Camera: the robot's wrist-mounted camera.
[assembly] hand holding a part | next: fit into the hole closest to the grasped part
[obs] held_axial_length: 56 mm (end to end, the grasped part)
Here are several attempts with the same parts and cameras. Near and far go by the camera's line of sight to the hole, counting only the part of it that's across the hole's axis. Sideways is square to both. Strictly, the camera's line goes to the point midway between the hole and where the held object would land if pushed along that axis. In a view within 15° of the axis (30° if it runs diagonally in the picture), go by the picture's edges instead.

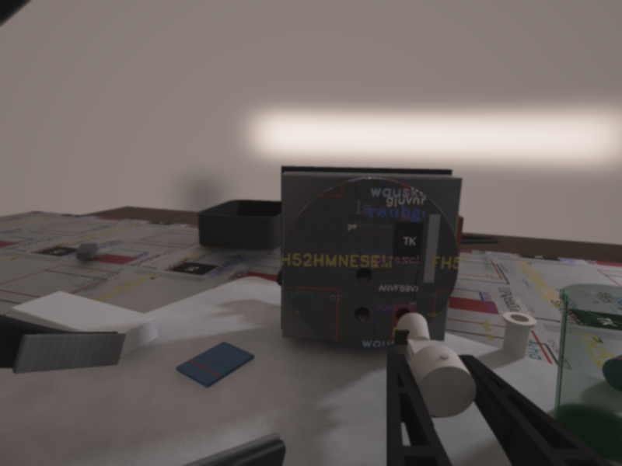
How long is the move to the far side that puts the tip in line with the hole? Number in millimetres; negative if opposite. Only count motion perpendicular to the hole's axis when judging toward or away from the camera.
2
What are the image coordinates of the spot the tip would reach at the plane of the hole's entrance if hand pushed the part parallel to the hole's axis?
(403, 310)

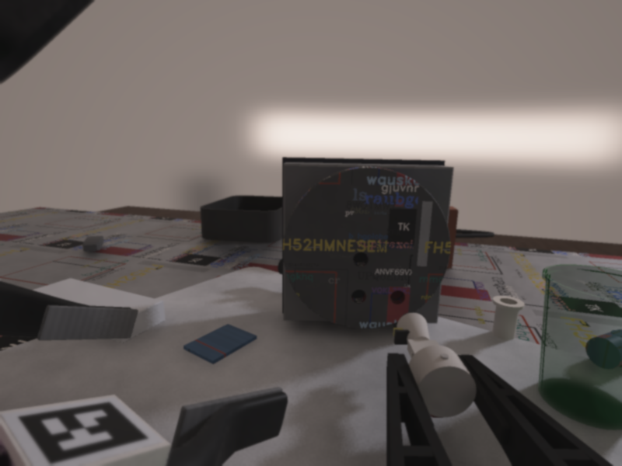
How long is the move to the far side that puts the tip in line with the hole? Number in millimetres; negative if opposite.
-2
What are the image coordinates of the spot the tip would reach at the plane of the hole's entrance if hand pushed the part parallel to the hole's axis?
(398, 300)

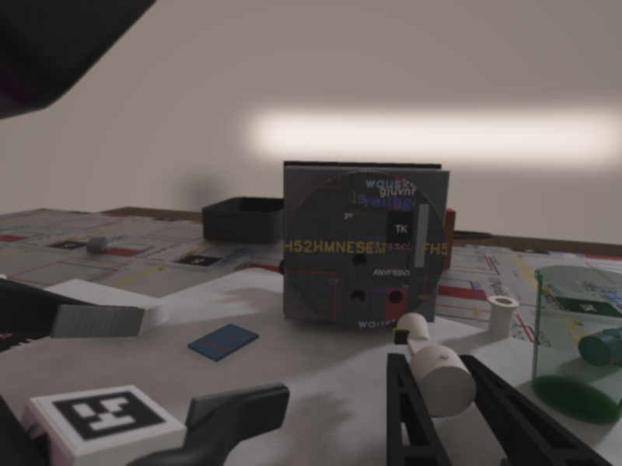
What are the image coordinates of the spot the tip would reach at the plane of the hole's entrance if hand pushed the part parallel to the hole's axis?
(396, 297)

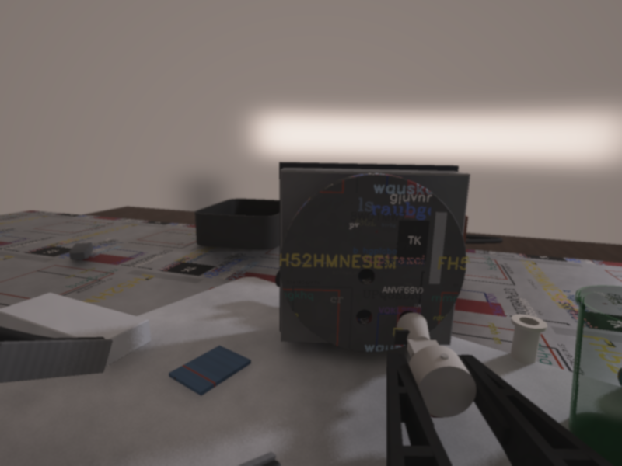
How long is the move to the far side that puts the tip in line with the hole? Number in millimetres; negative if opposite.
0
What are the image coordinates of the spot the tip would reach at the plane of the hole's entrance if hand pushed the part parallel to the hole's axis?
(407, 318)

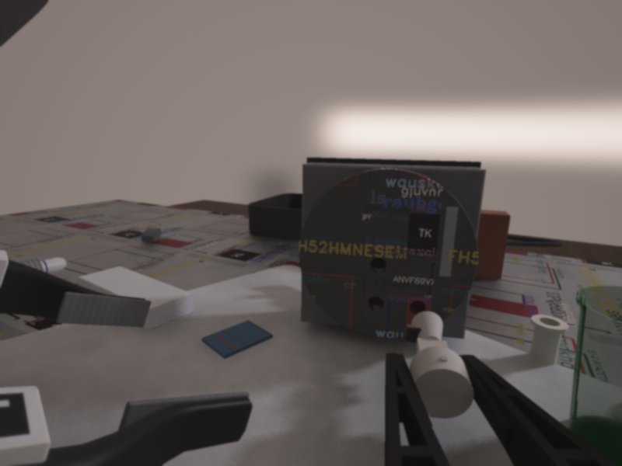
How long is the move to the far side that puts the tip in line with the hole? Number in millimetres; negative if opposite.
-1
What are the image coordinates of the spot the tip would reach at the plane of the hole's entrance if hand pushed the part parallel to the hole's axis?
(423, 308)

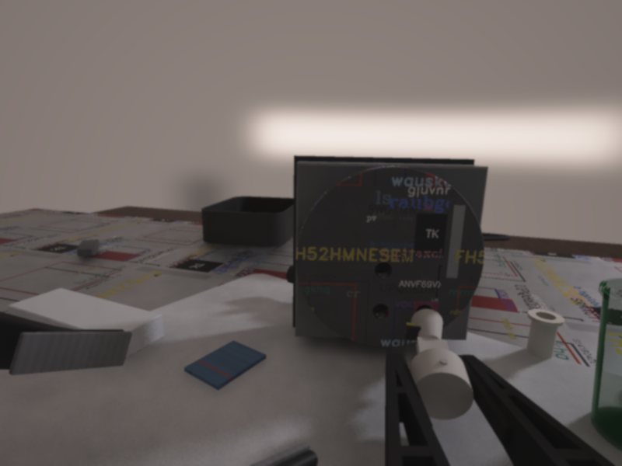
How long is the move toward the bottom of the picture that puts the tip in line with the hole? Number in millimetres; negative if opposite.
0
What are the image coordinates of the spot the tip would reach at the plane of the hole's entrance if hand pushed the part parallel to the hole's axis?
(424, 312)

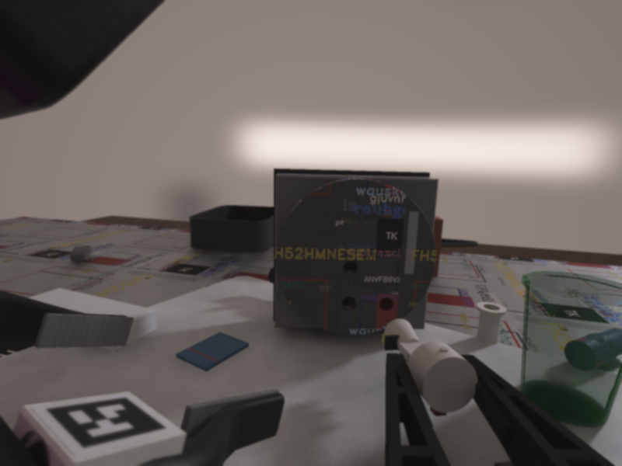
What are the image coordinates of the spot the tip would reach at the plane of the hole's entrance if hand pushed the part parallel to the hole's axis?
(380, 305)

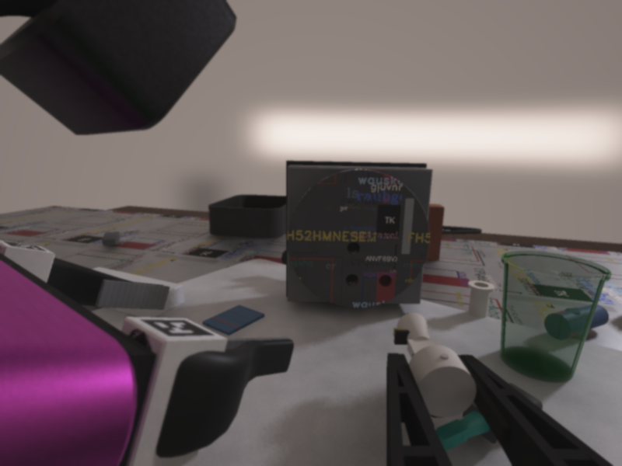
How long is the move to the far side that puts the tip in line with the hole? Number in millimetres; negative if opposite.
1
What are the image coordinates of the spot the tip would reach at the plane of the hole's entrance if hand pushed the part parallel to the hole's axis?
(386, 279)
